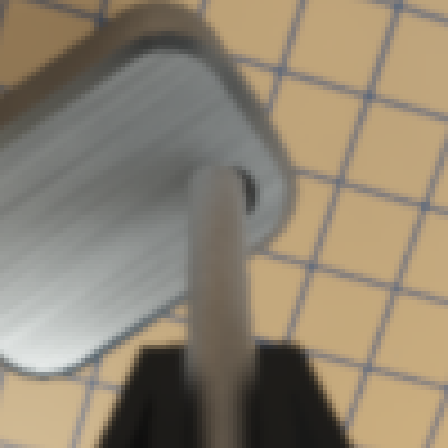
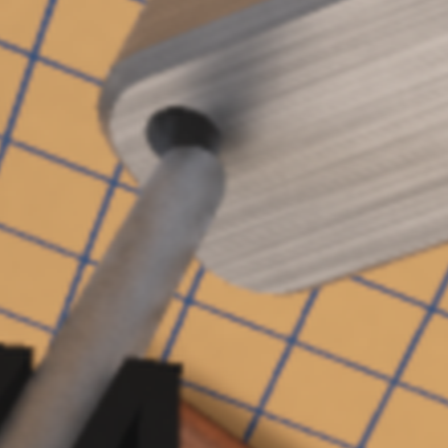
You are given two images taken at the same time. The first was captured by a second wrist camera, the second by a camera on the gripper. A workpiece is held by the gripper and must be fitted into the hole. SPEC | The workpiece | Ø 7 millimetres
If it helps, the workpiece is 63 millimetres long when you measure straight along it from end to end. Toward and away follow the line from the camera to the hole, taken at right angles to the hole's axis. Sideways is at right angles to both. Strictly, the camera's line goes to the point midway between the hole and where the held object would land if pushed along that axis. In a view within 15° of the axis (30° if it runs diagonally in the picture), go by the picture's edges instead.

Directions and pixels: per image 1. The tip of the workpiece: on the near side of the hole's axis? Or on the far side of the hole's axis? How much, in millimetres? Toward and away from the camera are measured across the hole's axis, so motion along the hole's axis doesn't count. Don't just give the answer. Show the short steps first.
Image 1: leading end at (216, 184), hole at (227, 195)
Image 2: leading end at (192, 176), hole at (183, 137)
Let g be the gap along the axis, d the offset away from image 1's camera, and s the offset to the right in image 1
s ≈ -1.1 mm
In image 1 it looks -1.6 mm out along the axis: 0.27 g + 0.96 d + 0.01 s = -1.6
In image 2 it looks 3.0 mm out along the axis: 0.67 g - 0.61 d + 0.42 s = 3.0
Solving: g = 2.9 mm, d = -2.5 mm
Answer: 2.5 mm to the near side
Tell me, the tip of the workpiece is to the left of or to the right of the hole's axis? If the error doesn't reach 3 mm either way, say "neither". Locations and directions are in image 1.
neither
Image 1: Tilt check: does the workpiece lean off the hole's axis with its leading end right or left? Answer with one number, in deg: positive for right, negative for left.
+7
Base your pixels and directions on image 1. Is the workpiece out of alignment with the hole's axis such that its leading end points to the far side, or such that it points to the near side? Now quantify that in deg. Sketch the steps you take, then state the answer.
Leading end at (216, 184)
30 mm back along its center line: (219, 332)
If it were straight, that would be at (236, 260)
The difference has a component of 69.4 px to the far side
At about 9.11 px/mm, that's 69.4 / 9.11 = 7.6 mm
Its back end leans asin(7.6 / 30) = 15° that way, so its leading end points to the near side
Answer: 15 deg to the near side
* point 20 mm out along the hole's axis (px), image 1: (241, 242)
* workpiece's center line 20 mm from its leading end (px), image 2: (139, 274)
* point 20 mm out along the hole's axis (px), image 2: (116, 283)
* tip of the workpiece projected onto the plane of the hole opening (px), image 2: (200, 157)
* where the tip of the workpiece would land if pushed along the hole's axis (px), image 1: (214, 179)
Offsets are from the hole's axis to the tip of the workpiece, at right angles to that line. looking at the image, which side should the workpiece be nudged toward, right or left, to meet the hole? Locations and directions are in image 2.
left
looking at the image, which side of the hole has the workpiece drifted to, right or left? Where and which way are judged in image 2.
right
